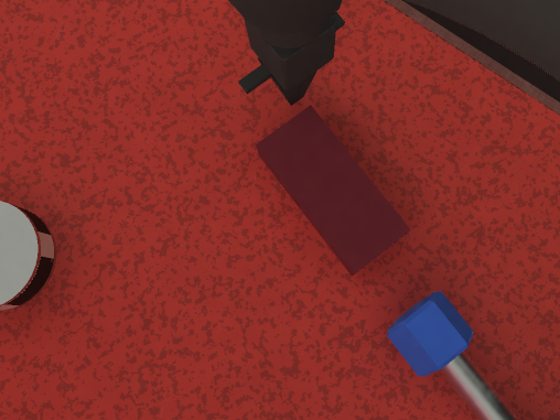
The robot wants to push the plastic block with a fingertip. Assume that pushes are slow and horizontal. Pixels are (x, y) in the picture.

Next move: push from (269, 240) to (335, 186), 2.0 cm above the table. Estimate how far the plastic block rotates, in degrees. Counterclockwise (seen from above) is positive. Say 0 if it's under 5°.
0
